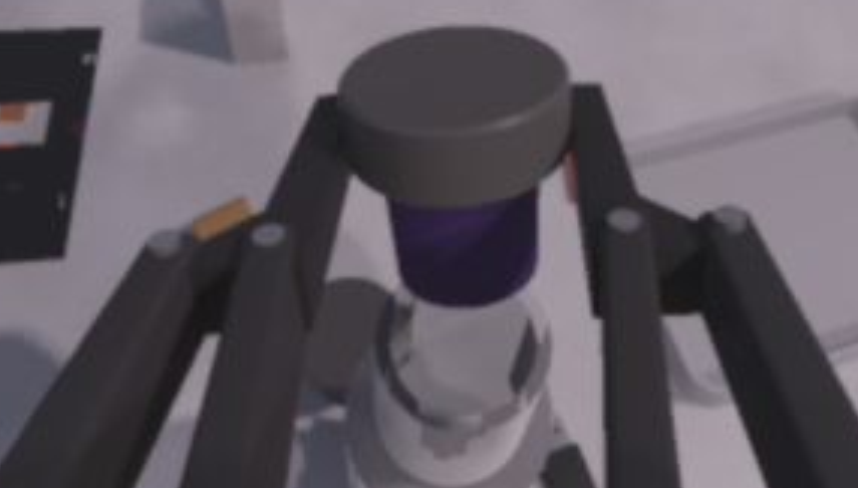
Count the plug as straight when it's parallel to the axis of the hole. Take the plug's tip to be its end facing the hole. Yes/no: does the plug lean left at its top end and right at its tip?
yes
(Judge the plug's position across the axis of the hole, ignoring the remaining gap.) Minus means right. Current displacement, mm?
2.2 mm
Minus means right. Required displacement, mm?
-2.2 mm
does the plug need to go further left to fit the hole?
no
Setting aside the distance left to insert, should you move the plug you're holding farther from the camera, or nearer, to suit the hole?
Nearer
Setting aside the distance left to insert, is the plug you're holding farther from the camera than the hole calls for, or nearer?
Farther
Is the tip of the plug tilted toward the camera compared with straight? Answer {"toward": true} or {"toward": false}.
{"toward": true}
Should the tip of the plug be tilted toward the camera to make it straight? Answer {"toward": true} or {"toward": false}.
{"toward": false}
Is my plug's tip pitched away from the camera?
No.
